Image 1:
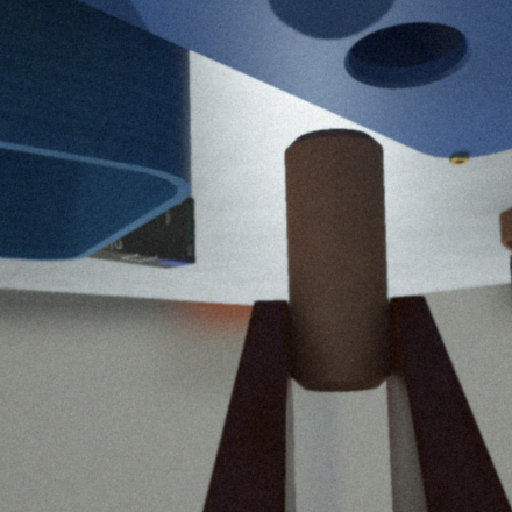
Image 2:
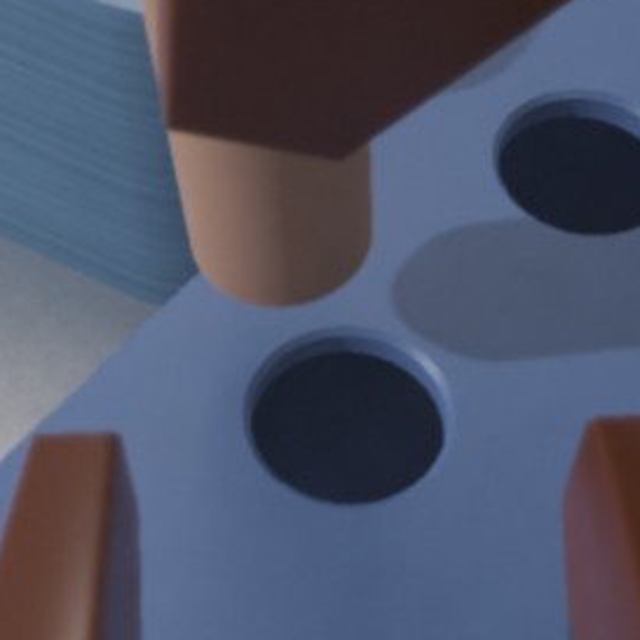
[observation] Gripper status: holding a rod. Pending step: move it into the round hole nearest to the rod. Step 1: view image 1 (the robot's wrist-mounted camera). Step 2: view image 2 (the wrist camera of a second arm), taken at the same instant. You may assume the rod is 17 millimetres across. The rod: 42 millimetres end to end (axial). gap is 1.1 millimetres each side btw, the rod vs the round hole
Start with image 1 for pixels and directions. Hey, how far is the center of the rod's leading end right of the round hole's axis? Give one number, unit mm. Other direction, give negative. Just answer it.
-12.8
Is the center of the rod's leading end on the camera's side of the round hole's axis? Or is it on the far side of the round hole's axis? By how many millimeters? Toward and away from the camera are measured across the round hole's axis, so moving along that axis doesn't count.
3.5 mm to the far side
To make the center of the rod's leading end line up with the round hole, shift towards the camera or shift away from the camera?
towards
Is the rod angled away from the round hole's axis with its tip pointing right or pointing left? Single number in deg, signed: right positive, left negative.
1
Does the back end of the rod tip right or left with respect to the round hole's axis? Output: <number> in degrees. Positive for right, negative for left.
-1
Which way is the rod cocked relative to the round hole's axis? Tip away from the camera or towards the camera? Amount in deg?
5 degrees towards
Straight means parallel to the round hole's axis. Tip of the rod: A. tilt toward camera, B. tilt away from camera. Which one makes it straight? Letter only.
B
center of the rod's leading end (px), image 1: [333, 140]
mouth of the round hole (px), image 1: [407, 59]
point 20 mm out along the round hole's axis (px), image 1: [412, 178]
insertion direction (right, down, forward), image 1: [-0.03, -1.00, 0.08]
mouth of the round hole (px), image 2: [349, 413]
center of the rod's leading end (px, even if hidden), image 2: [283, 245]
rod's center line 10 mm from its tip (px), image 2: [275, 176]
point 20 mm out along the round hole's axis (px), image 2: [360, 291]
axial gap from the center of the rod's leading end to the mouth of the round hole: 11.4 mm
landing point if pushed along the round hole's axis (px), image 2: [282, 315]
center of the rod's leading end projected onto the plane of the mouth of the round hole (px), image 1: [330, 76]
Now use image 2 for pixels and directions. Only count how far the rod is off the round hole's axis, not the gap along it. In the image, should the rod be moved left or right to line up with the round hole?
Right
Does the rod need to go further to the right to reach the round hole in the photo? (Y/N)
Y
